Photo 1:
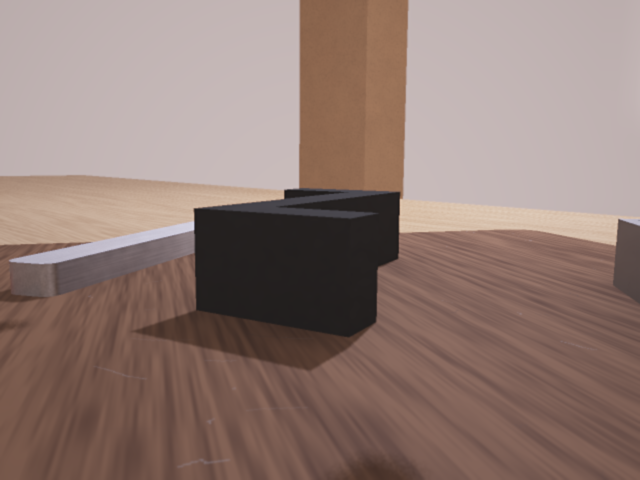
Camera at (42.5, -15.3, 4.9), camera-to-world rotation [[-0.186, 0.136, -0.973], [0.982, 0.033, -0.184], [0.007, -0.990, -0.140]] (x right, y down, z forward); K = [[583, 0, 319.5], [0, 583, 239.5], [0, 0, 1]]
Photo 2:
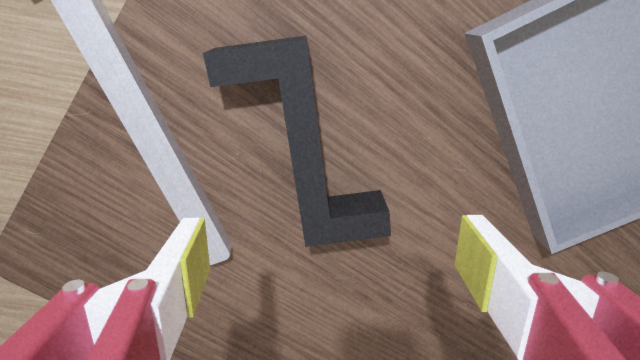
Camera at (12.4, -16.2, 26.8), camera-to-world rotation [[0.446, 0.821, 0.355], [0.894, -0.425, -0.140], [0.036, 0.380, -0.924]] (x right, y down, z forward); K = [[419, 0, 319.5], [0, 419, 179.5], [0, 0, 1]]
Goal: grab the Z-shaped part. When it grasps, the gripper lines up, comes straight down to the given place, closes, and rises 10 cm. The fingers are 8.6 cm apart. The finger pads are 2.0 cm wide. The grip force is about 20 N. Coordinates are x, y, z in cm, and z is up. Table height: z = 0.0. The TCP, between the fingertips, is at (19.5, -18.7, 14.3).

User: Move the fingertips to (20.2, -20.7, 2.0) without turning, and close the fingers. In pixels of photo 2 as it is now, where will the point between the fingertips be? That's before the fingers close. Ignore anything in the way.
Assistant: (297, 162)

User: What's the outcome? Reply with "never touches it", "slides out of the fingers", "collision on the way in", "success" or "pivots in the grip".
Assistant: success
